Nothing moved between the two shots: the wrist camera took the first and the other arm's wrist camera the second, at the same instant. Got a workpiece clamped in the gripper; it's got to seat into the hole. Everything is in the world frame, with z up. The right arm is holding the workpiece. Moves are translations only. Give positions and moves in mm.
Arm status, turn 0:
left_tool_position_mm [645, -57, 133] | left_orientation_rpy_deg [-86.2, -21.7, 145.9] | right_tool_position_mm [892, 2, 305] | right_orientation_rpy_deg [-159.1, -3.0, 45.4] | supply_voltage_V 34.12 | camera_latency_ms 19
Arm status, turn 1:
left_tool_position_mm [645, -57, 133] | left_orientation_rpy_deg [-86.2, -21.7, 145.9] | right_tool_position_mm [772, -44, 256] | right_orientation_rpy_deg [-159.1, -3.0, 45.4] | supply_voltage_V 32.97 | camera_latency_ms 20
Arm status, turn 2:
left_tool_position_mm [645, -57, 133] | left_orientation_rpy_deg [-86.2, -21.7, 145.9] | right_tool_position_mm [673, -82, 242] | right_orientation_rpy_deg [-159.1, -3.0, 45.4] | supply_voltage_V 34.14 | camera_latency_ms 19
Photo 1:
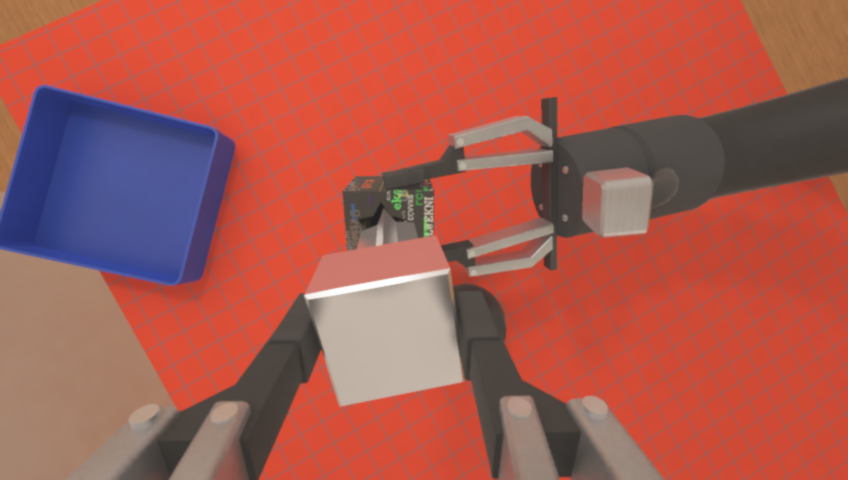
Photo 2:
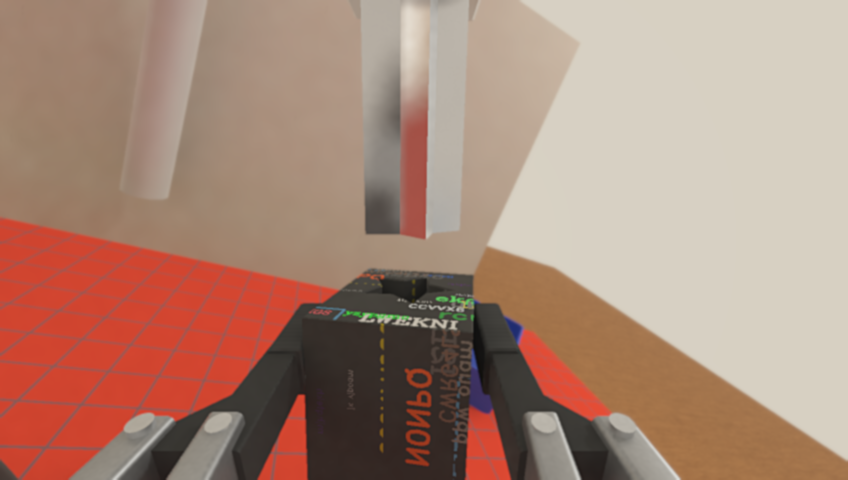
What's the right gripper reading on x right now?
673 mm
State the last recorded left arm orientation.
[-86.2, -21.7, 145.9]
